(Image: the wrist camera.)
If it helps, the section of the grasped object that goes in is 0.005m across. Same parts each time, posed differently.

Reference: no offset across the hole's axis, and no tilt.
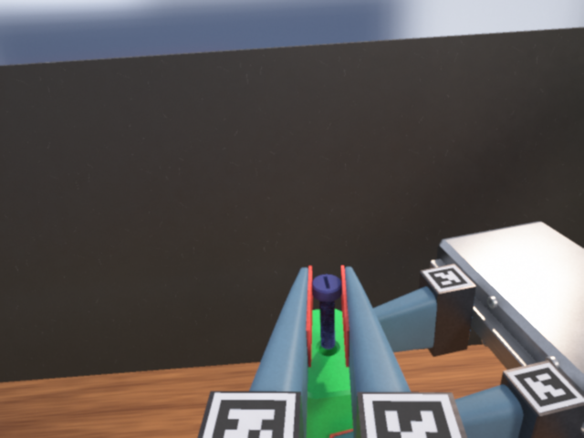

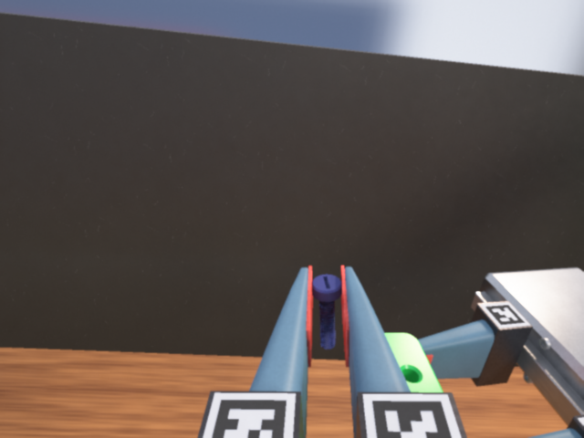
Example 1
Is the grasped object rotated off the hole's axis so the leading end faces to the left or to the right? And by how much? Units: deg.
9° right
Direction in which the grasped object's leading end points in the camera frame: [0.05, 0.88, 0.47]
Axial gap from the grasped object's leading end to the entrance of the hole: 9.2 mm

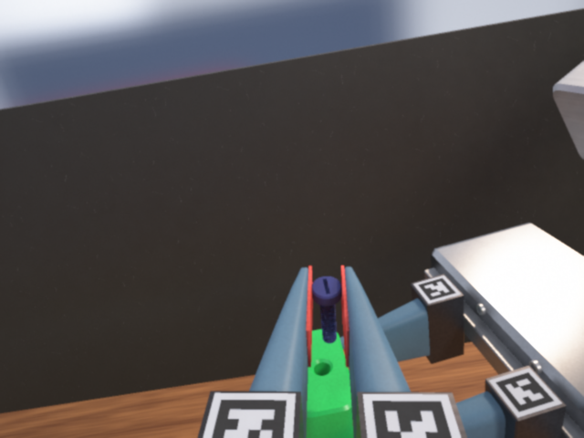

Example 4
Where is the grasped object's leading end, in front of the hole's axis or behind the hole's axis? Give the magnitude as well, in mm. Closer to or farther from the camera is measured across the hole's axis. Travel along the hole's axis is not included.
1.9 mm in front

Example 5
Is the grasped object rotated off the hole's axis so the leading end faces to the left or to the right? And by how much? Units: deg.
3° left
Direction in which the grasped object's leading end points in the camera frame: [0.09, 0.79, 0.61]
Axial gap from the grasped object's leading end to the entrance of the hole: 15.2 mm

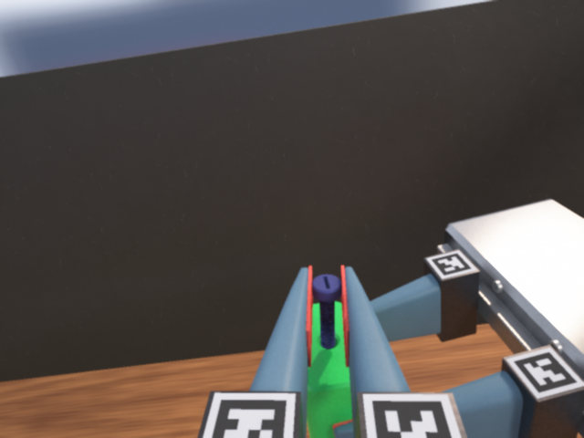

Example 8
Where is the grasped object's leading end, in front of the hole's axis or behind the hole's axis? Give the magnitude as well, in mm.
3.7 mm in front

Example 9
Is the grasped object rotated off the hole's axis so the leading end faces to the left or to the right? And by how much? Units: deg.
5° left
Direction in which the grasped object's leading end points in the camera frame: [0.05, 0.88, 0.47]
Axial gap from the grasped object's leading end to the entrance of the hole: 2.1 mm

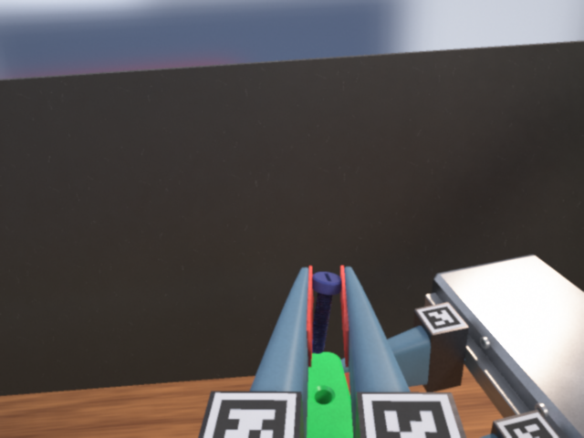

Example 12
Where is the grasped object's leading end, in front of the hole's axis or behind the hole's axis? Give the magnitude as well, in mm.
0.1 mm behind

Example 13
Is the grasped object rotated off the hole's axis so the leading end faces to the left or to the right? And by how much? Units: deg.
10° left
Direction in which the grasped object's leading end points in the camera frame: [-0.13, 0.96, 0.25]
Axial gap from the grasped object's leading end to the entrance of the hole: 21.0 mm

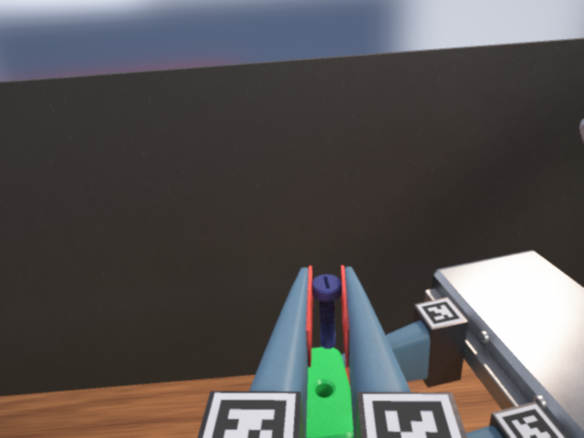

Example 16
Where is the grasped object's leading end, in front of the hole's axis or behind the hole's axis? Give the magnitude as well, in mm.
2.4 mm behind

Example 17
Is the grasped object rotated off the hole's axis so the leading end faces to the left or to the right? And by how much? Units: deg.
0°
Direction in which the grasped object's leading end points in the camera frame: [0.05, 0.88, 0.47]
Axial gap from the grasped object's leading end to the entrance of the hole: 18.4 mm

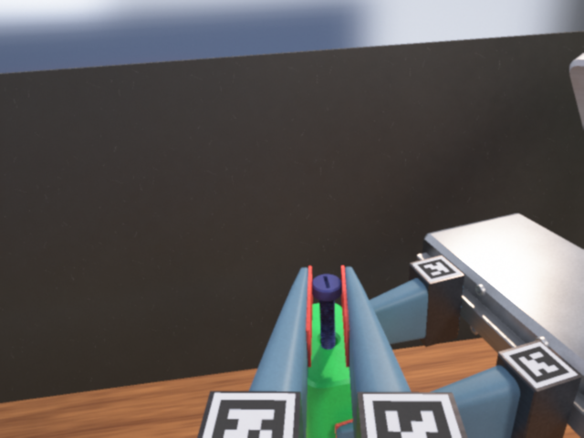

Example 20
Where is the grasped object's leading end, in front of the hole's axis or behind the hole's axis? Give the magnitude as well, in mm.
3.0 mm in front

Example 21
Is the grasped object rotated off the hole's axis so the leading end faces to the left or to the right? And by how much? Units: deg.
0°
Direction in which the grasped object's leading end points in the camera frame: [0.05, 0.89, 0.46]
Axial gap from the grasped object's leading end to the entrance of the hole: 0.1 mm

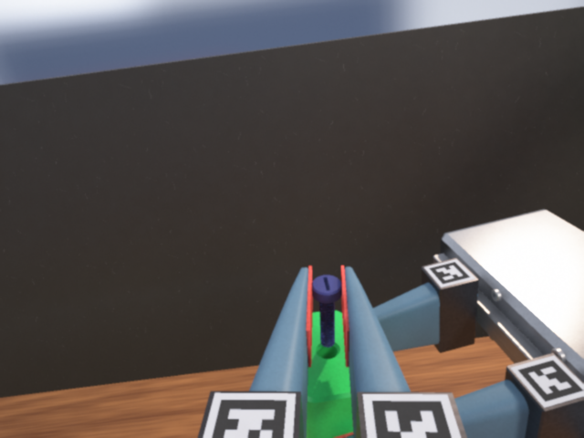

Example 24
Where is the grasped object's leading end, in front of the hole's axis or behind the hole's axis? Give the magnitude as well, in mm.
2.3 mm behind

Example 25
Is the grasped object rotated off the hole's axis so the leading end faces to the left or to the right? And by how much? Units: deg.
4° left
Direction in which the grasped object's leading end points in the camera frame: [0.05, 0.85, 0.52]
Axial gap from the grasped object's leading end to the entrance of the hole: 1.1 mm
